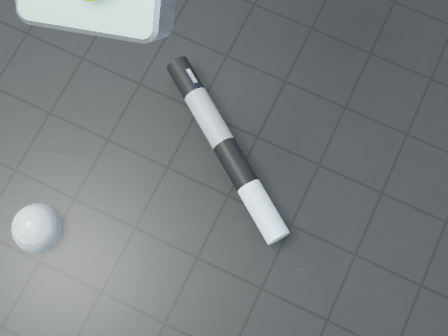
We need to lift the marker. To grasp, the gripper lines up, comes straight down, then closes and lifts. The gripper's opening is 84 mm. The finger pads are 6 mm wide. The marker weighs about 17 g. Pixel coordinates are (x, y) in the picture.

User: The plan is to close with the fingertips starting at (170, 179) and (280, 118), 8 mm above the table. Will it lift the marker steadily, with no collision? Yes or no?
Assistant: Yes
